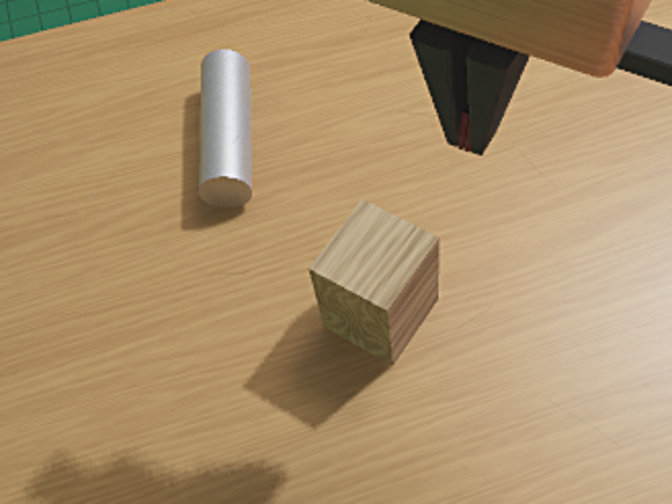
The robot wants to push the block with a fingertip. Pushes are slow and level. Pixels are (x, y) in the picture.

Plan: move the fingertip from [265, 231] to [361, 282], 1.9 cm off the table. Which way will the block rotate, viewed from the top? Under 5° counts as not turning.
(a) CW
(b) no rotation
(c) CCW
b
